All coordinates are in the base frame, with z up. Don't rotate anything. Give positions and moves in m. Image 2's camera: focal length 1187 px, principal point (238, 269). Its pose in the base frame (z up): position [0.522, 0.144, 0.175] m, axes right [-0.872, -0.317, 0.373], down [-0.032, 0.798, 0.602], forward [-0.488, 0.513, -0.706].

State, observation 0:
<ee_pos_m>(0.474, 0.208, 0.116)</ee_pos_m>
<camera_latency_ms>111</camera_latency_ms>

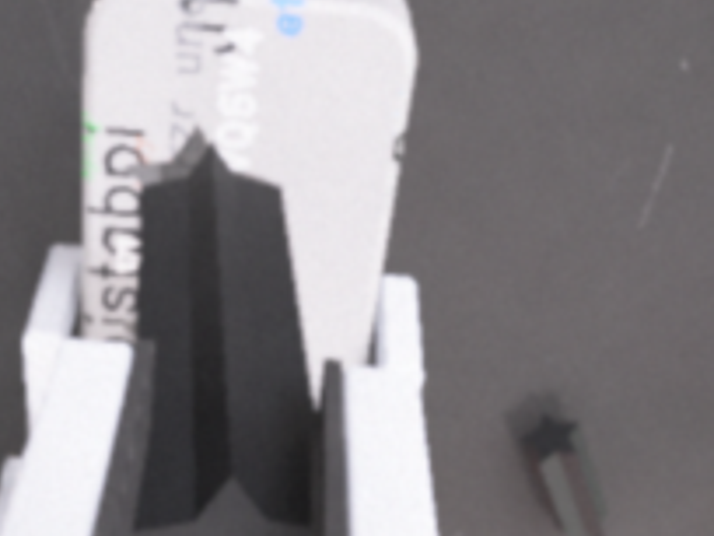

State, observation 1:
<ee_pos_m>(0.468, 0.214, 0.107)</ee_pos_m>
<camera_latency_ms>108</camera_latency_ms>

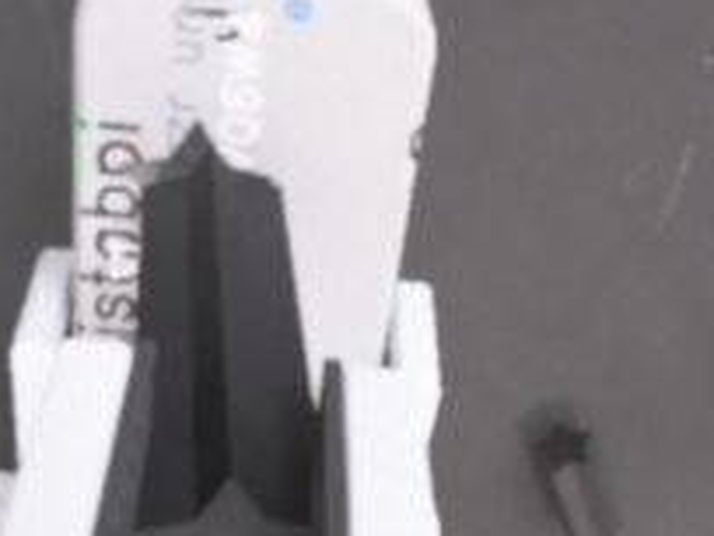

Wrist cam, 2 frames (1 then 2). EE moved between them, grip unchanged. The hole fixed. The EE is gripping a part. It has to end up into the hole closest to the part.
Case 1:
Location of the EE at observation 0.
(0.474, 0.208, 0.116)
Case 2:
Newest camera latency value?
108 ms
